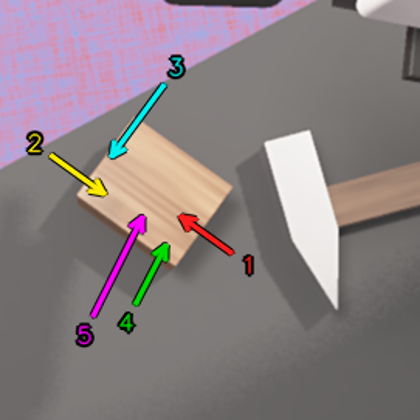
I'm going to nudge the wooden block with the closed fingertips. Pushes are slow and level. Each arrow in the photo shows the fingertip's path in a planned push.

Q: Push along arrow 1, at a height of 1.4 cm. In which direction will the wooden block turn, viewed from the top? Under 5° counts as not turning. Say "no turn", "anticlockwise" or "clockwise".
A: no turn
